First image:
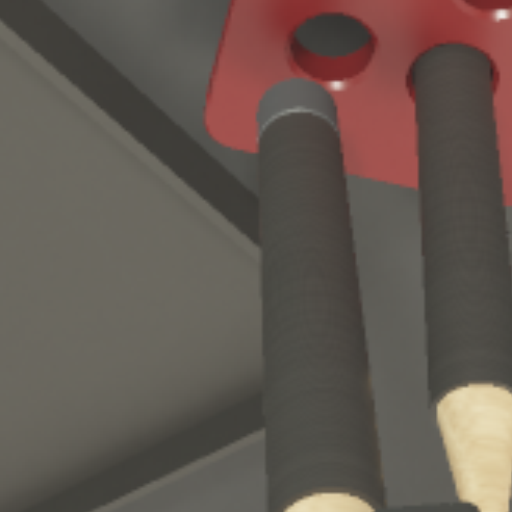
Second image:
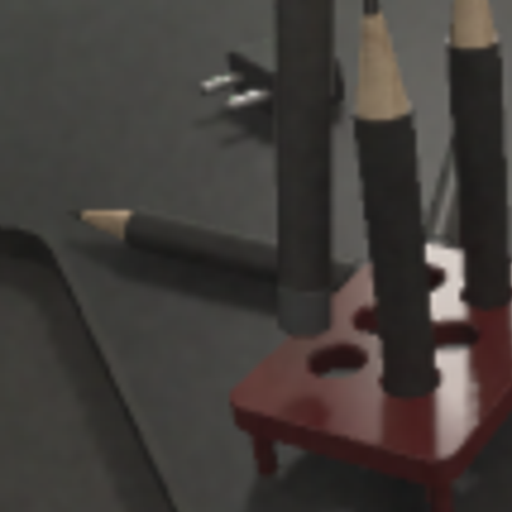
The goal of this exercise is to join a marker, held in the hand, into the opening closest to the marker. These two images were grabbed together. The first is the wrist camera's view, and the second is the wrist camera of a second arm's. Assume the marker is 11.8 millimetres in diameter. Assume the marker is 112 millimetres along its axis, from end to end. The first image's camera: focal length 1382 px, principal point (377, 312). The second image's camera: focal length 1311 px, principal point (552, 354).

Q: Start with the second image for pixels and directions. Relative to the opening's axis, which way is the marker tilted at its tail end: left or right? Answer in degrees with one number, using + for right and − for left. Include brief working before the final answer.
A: Leading end at (305, 328)
50 mm back along its center line: (304, 105)
If it were straight, that would be at (272, 120)
The difference has a component of 34.0 px right
At about 5.02 px/mm, that's 34.0 / 5.02 = 6.8 mm
Its tail end leans asin(6.8 / 50) = 8° that way, so its leading end points left
Final answer: 8
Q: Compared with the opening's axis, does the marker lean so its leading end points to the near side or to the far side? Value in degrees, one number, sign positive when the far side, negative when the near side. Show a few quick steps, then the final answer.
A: If it were straight, the marker would be seen about 57° from end-on
It's seen about 66° from end-on
Its tail end leans 66 - 57 = 9° to the far side, so its leading end points to the near side
Final answer: -9
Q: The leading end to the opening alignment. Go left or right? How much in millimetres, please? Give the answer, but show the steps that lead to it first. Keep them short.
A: Leading end at (305, 328), opening at (337, 360)
Gap along the axis ≈ 10.3 mm
Pushed straight in, it lands at (311, 366)
Its miss has a component of 26.6 px left
Scale that way ≈ 4.49 px/mm
Offset = 26.6 / 4.49 = 5.9 mm
Final answer: right, 5.9 mm
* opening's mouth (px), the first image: (332, 51)
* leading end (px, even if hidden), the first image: (296, 111)
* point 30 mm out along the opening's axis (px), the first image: (330, 186)
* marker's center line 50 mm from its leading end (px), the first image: (312, 311)
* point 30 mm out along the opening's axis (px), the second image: (320, 245)
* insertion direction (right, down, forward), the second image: [0.02, 0.82, 0.57]
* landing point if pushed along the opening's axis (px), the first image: (298, 68)
